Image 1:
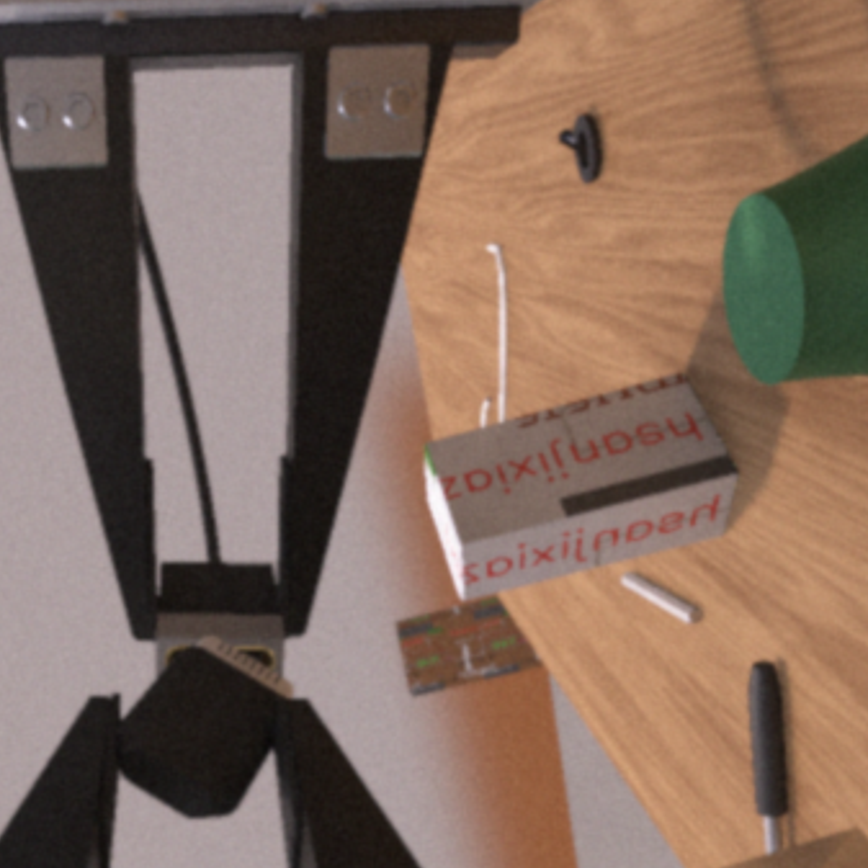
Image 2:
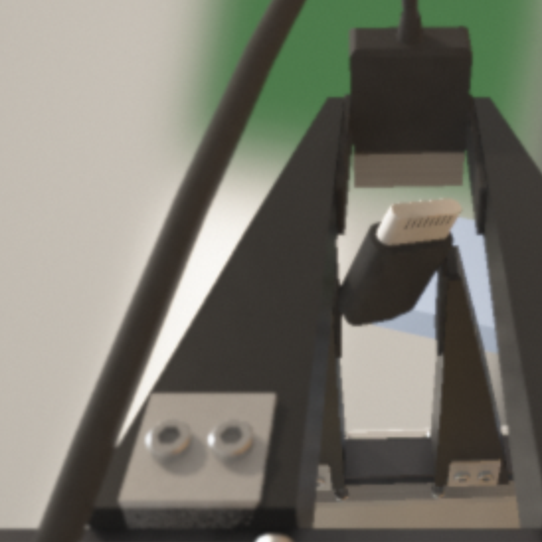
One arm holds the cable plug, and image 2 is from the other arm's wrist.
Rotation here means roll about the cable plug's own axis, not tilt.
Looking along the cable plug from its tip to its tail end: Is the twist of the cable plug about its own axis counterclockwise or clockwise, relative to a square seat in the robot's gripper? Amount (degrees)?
Counterclockwise, 24°

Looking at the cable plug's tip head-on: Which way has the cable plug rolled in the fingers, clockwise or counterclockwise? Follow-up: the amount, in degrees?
Counterclockwise, 24°

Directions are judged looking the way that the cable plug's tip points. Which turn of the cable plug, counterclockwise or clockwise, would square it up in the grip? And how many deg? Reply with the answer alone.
Counterclockwise, 24°
